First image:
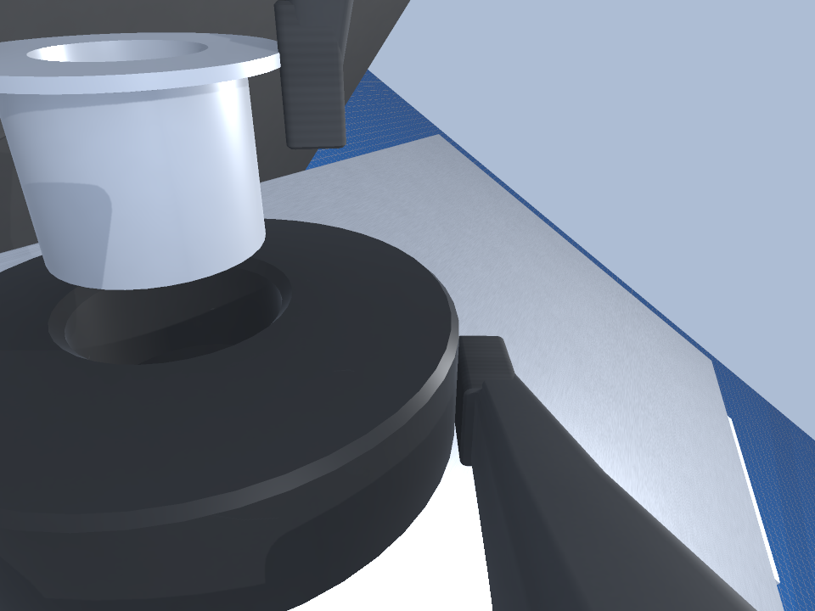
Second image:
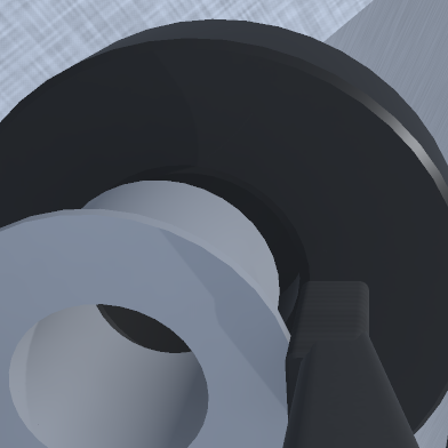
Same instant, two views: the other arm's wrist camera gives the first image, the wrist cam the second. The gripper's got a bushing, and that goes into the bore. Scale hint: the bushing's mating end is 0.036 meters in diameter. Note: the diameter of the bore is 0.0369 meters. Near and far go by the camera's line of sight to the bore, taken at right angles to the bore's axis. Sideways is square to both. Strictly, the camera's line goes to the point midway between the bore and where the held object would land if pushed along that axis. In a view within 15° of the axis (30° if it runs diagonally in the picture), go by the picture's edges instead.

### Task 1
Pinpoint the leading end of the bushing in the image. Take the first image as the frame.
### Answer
[160, 242]
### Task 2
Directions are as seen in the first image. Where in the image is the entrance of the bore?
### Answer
[176, 299]
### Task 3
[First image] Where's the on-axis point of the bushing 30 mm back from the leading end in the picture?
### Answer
[123, 59]
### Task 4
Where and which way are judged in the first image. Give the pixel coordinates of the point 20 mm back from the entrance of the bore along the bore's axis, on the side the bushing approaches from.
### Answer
[154, 191]
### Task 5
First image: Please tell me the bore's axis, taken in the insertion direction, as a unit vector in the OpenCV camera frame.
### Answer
[0.00, 0.87, 0.49]
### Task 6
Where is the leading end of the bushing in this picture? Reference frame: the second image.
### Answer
[168, 285]
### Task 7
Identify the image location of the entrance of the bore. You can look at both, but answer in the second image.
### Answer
[192, 277]
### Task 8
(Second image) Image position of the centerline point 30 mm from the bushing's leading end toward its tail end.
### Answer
[112, 386]
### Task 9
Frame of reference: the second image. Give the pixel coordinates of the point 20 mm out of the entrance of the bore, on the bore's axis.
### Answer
[164, 332]
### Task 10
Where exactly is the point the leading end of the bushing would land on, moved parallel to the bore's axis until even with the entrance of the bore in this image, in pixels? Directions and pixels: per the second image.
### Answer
[181, 260]
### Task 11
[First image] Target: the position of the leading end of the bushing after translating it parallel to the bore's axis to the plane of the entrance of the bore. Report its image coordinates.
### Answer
[170, 291]
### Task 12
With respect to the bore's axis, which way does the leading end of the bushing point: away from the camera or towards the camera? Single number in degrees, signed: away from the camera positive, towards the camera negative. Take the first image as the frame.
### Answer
0
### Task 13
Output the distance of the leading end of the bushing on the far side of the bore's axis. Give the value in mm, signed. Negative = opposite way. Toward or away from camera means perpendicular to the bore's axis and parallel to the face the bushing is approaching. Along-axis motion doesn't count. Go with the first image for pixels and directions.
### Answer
3.4
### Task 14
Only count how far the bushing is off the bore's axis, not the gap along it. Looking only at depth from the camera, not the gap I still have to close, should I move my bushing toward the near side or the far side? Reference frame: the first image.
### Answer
Toward the near side.
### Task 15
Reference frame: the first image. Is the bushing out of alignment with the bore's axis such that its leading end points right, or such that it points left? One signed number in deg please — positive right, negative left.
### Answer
0
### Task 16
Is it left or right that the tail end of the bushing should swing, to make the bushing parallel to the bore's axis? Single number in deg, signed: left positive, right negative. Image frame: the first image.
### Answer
0
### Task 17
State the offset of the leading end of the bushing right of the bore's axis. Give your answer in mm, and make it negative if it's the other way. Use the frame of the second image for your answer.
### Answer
-2.9
